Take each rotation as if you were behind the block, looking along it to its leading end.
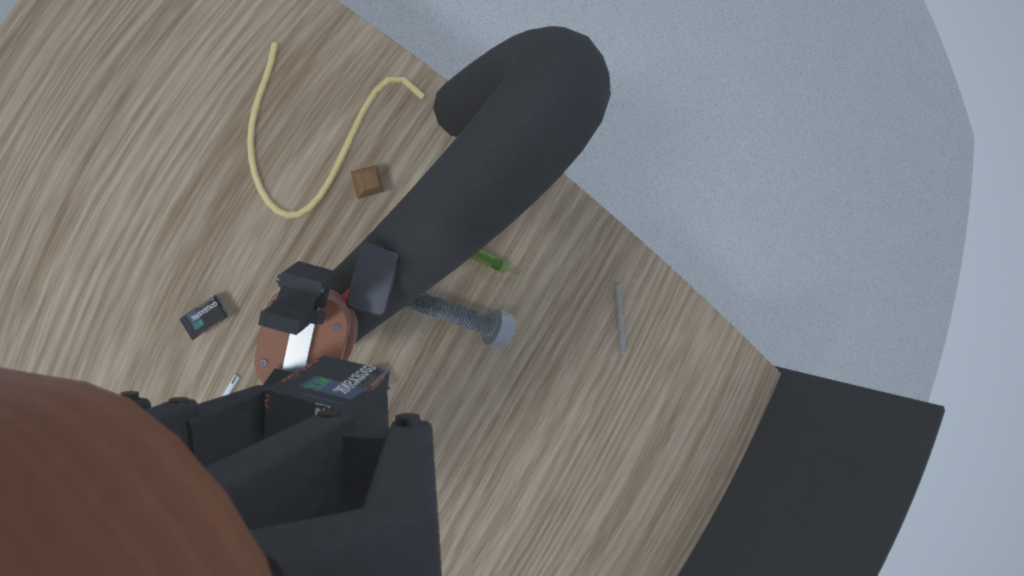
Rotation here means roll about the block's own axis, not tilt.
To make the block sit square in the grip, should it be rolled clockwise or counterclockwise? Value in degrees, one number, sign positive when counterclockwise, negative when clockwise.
11

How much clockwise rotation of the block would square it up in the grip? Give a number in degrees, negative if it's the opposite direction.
-11
